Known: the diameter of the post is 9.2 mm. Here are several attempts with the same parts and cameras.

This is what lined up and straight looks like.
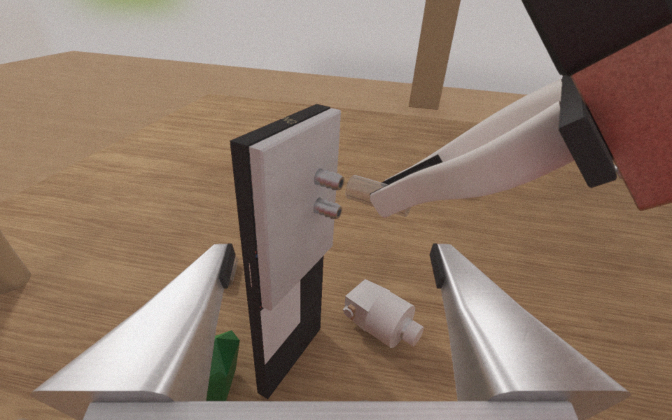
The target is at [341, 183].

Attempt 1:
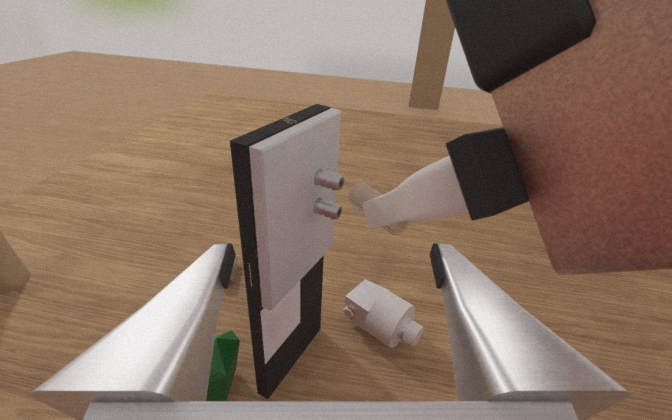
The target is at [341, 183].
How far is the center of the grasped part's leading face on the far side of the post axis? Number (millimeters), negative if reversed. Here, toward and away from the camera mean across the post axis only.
1.2
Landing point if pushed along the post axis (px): [340, 187]
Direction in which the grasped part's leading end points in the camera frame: [-0.58, -0.47, 0.66]

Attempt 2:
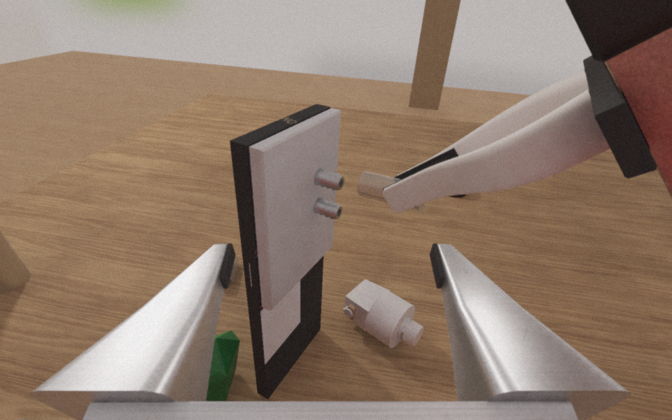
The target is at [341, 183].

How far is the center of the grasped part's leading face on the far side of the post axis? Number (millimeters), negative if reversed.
-1.6
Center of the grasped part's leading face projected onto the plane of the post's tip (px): [341, 177]
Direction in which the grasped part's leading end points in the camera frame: [-0.88, -0.26, 0.41]

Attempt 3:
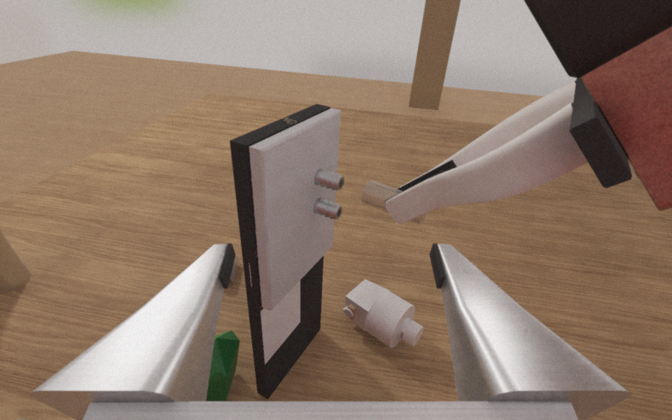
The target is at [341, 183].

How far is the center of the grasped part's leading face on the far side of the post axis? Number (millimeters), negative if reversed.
4.1
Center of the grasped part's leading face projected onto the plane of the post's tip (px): [344, 184]
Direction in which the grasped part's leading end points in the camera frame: [-0.86, -0.35, 0.38]

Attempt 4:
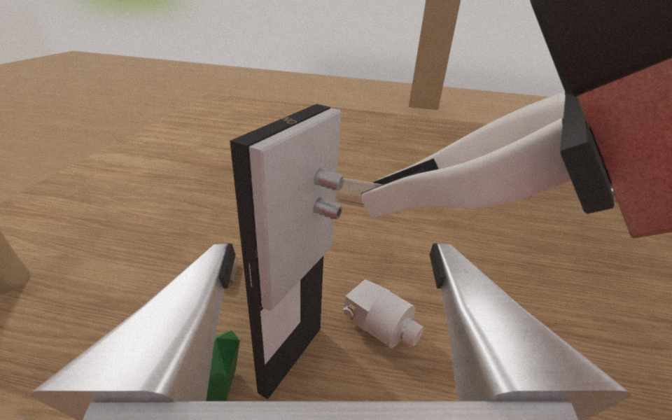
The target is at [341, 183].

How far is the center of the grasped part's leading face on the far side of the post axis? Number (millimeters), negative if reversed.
-4.0
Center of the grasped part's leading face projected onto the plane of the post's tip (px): [336, 188]
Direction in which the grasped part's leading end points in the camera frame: [-0.88, -0.18, 0.44]

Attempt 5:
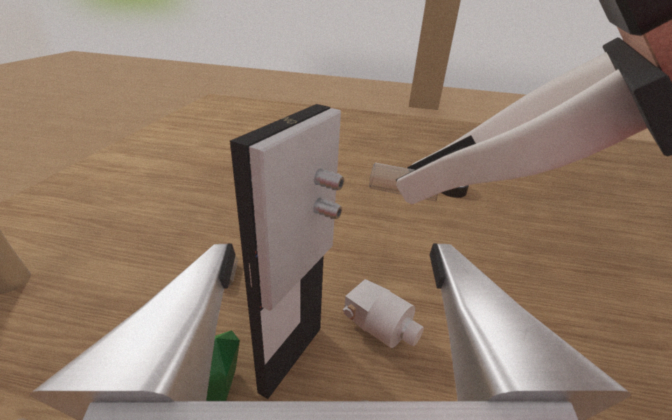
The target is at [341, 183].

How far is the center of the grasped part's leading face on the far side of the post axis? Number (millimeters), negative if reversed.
-6.8
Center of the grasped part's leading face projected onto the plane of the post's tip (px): [340, 166]
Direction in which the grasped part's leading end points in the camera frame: [-0.96, -0.21, 0.21]
